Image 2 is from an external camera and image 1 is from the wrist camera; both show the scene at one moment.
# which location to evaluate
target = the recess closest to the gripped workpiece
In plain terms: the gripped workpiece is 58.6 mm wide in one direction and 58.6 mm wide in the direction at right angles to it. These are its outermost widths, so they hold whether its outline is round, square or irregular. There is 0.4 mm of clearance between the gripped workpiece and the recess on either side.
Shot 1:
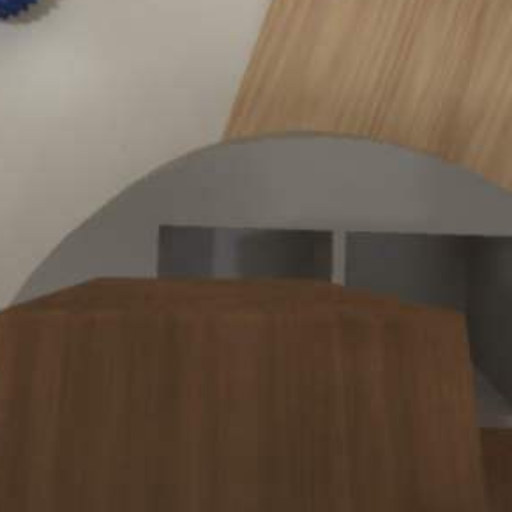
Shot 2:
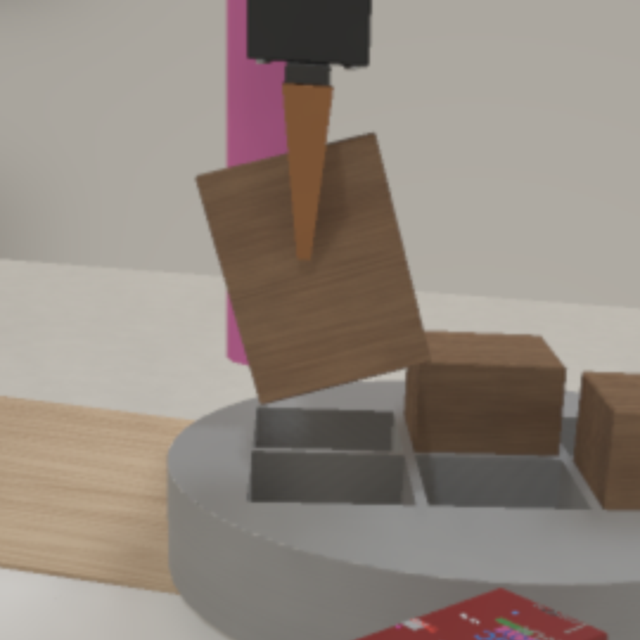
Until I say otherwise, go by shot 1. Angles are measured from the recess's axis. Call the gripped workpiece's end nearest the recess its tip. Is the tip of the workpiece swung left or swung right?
It's swung left.

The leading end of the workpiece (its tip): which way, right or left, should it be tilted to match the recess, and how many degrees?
Right, 6°

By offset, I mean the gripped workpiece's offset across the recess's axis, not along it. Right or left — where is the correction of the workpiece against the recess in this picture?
Right

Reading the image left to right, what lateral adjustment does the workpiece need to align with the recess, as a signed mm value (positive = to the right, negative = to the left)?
+10.0 mm

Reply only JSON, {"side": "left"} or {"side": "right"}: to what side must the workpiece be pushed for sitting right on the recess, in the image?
{"side": "right"}

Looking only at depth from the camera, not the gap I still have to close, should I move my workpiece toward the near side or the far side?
Toward the near side.

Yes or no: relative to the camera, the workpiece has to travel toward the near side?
Yes

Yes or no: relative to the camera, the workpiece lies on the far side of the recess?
Yes

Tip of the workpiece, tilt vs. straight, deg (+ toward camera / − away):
-17°

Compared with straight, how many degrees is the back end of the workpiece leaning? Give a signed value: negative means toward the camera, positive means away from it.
-17°

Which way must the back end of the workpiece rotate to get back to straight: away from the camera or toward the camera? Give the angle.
Away from the camera, 17°
